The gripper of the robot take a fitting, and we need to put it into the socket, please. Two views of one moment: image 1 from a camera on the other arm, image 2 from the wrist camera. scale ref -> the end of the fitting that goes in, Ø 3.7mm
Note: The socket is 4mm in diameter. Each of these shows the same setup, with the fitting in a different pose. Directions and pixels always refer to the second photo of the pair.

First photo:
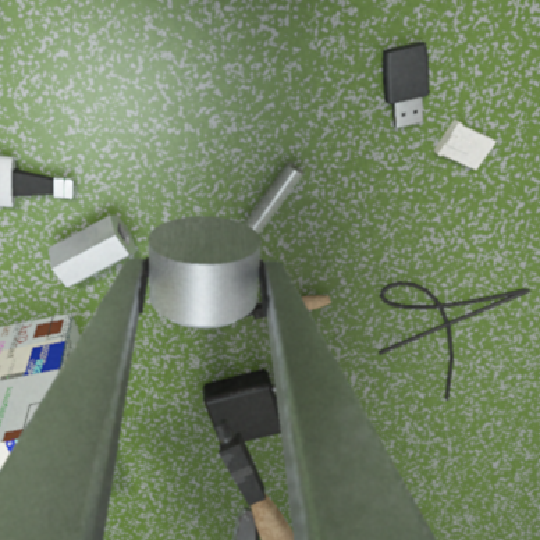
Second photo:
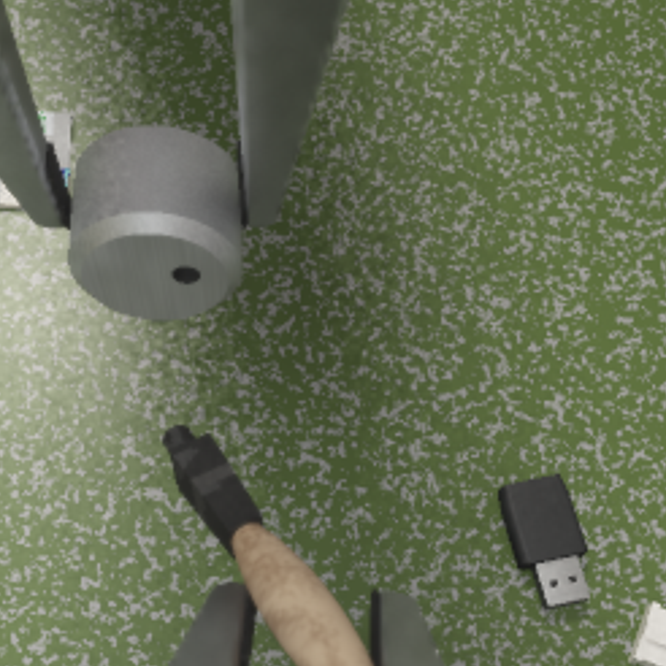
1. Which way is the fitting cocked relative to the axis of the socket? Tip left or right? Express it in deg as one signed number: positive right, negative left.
-25.3
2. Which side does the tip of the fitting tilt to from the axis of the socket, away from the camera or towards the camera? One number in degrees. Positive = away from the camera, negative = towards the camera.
24.8
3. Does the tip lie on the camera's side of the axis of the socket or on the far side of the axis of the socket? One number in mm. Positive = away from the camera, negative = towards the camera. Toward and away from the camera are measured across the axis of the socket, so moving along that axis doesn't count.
-6.4
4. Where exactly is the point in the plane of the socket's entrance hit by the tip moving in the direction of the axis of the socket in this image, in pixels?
(182, 246)
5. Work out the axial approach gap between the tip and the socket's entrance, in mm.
28.0

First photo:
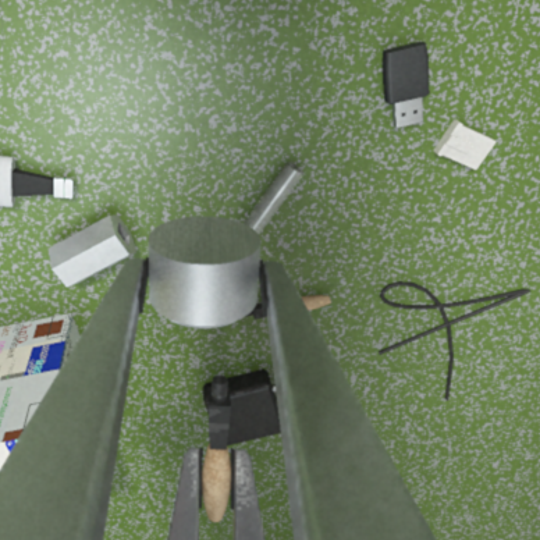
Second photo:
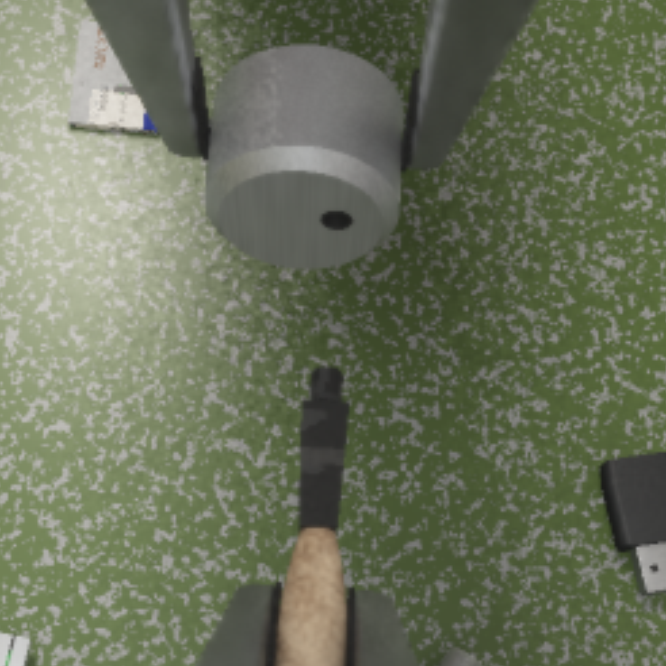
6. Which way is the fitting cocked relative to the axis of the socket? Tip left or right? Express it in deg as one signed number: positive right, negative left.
0.0
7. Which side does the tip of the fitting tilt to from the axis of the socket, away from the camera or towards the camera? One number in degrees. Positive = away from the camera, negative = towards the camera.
0.0
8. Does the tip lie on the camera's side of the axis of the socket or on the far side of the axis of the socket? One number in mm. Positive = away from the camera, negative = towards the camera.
0.0
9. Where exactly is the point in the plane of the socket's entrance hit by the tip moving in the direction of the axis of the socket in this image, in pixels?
(336, 220)
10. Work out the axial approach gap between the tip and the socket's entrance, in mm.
20.7

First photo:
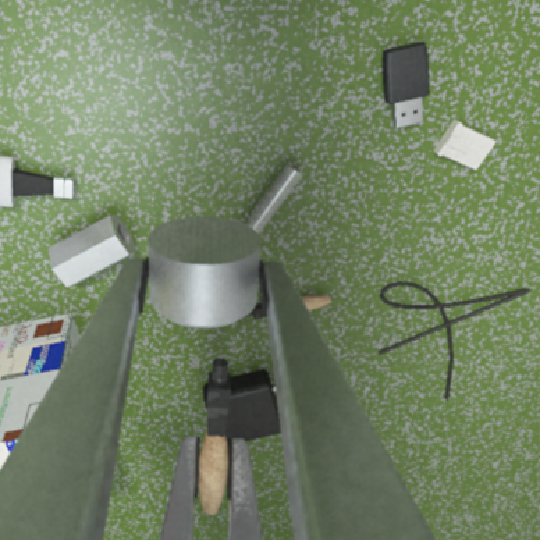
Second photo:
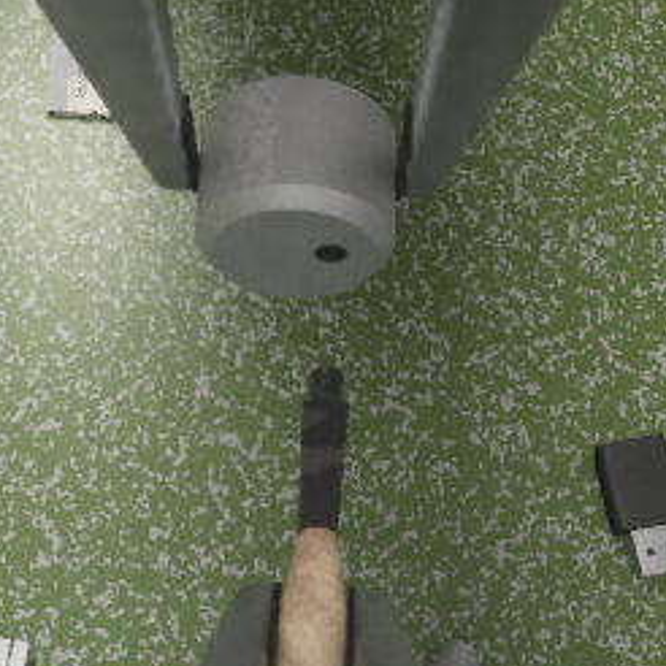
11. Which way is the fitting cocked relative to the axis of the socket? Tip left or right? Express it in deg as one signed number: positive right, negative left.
1.6
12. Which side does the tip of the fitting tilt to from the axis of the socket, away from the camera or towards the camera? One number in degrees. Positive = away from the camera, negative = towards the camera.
2.6
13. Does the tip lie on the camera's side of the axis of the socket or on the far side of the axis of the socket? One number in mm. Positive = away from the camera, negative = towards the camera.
0.0
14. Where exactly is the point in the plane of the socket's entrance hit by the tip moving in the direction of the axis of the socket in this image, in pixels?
(330, 253)
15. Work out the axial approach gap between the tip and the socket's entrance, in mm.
15.6

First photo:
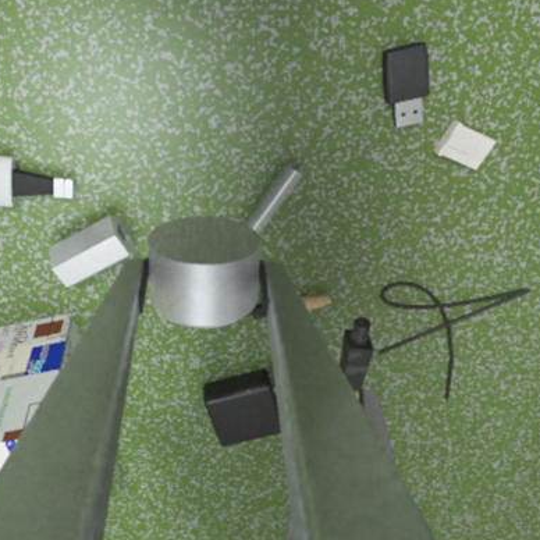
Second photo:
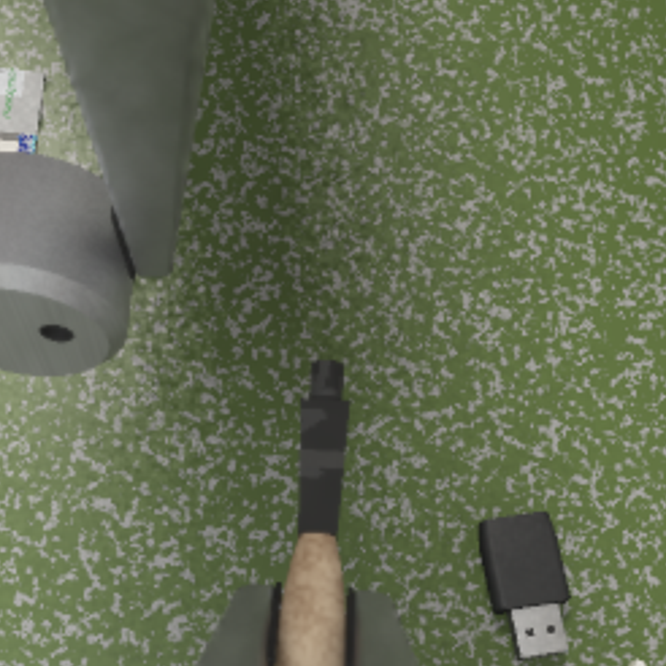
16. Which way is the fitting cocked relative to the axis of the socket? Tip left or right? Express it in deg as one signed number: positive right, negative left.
-1.2
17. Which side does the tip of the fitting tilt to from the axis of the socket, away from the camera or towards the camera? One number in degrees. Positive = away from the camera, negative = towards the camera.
-8.6
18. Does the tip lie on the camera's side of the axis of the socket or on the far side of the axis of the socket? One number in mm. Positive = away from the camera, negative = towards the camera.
-5.5
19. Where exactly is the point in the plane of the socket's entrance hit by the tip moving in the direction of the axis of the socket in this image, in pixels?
(328, 343)
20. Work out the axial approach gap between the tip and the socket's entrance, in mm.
2.8
